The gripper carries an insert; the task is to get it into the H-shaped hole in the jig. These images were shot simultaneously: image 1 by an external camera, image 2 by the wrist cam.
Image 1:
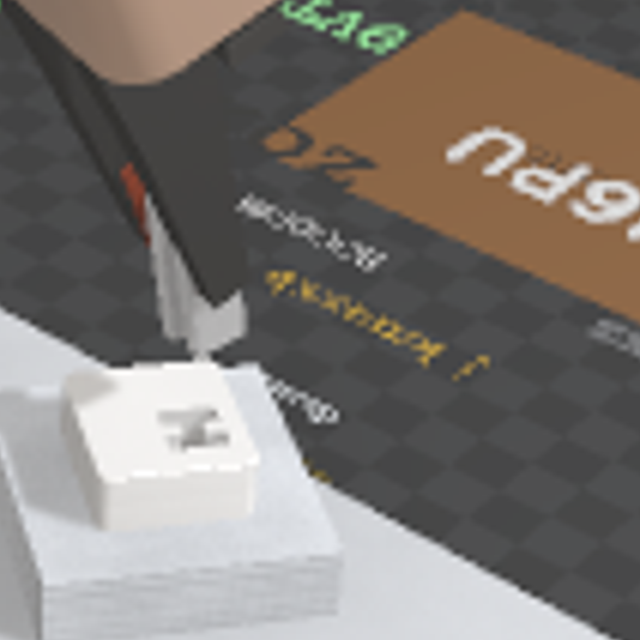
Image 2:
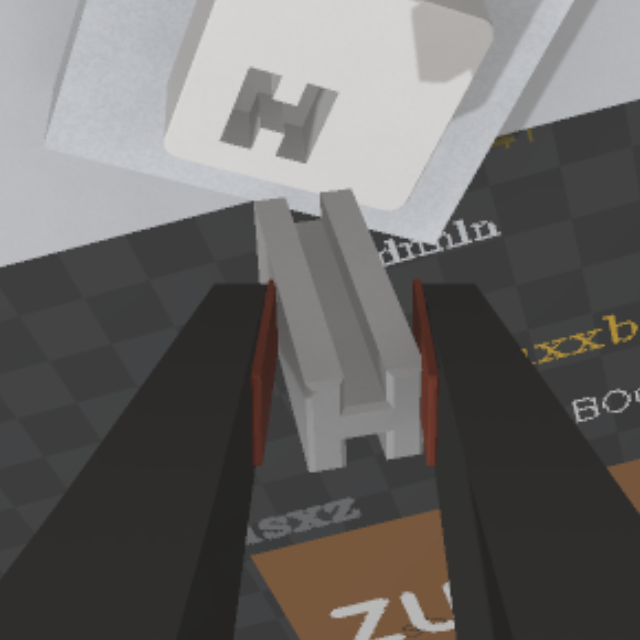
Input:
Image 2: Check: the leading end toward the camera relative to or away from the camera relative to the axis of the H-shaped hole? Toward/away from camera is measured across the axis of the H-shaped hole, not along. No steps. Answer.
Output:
away

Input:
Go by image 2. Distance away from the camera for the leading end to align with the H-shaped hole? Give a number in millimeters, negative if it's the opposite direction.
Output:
-3.5

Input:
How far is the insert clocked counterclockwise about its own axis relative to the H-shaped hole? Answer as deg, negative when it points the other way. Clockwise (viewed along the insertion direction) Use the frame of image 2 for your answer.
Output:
22

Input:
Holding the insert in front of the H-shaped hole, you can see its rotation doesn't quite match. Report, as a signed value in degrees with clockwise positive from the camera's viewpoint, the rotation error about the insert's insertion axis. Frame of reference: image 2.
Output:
-22 degrees

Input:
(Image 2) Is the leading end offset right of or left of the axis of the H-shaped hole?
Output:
right

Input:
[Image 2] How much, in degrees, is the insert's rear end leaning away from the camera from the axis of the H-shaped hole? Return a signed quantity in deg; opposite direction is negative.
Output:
-7

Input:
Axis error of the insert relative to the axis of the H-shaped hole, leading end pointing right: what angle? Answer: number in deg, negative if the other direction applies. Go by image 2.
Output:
-7

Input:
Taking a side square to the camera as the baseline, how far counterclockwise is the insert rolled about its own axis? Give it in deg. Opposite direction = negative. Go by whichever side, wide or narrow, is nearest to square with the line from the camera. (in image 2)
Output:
-13
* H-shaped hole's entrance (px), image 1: (192, 428)
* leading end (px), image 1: (205, 335)
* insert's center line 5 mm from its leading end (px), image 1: (202, 317)
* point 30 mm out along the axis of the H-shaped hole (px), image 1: (200, 318)
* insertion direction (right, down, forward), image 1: [-0.02, 0.84, 0.55]
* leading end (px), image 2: (303, 233)
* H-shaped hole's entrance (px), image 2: (278, 116)
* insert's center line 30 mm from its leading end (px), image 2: (351, 375)
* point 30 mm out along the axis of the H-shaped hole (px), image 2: (289, 251)
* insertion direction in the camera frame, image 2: [-0.09, -0.63, 0.77]
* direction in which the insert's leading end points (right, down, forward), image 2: [-0.21, -0.52, 0.83]
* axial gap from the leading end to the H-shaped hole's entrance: 22.8 mm
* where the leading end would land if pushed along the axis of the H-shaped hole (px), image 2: (294, 134)
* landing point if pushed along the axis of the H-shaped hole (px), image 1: (198, 418)

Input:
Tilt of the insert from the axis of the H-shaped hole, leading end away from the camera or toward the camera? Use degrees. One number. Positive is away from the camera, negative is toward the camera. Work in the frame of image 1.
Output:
-1

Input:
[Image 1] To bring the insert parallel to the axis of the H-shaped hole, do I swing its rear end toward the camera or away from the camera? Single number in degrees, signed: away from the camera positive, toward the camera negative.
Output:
-1
